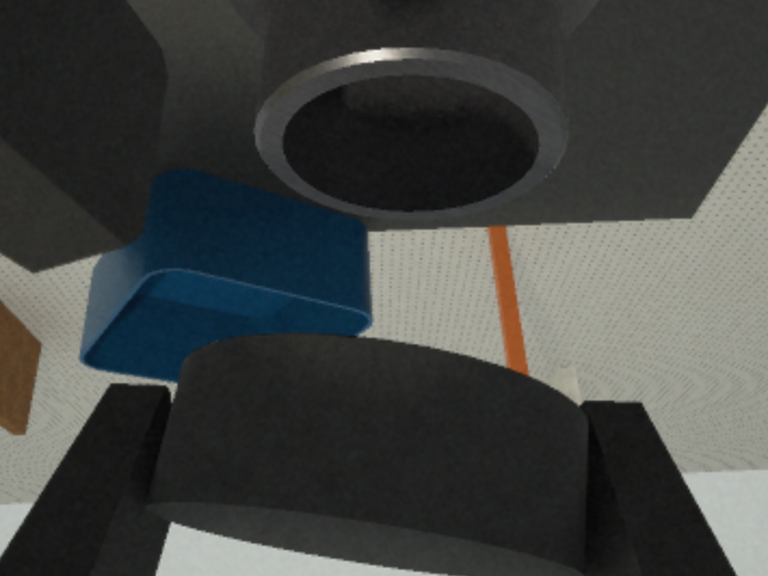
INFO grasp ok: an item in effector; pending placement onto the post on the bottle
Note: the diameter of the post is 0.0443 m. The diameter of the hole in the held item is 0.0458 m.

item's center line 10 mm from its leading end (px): (369, 488)
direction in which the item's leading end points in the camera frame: [0.15, -0.89, 0.44]
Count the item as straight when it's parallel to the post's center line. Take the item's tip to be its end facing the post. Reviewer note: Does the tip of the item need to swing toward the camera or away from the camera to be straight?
The tip needs to swing 2° toward the camera.
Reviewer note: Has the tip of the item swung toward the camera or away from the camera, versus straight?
The tip has swung 2° away from the camera.
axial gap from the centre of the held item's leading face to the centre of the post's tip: 36 mm
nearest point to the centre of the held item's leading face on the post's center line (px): (405, 407)
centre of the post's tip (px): (409, 153)
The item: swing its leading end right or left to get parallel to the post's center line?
left
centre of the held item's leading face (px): (381, 405)
